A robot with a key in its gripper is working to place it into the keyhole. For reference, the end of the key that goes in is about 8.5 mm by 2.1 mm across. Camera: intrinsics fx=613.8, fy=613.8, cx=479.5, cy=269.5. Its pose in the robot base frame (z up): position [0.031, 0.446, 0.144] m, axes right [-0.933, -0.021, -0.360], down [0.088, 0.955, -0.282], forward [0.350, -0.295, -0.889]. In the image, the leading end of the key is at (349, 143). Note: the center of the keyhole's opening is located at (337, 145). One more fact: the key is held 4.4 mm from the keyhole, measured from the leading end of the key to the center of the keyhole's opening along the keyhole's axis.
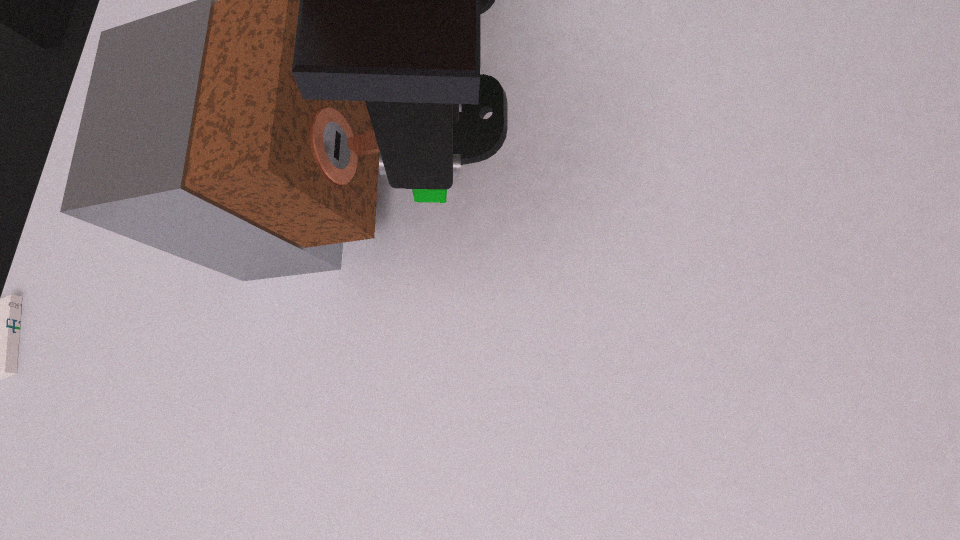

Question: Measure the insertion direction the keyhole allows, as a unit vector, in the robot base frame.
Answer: [1.00, 0.02, 0.00]

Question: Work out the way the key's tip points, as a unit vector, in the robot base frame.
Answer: [1.00, 0.02, 0.00]

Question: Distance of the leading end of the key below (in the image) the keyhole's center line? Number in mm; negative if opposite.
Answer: 0

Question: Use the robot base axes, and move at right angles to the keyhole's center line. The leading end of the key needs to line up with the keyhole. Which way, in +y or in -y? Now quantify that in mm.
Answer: 0 mm

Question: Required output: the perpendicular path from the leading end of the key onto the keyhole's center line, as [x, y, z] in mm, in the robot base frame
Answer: [0.0, -0.2, -0.1]
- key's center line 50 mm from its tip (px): (505, 112)
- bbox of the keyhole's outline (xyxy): [333, 130, 340, 161]
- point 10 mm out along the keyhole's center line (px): (365, 139)
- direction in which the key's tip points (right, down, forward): [-0.93, 0.10, 0.35]
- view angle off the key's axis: 60°
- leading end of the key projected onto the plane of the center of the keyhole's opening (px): (337, 146)
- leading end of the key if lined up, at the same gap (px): (349, 143)
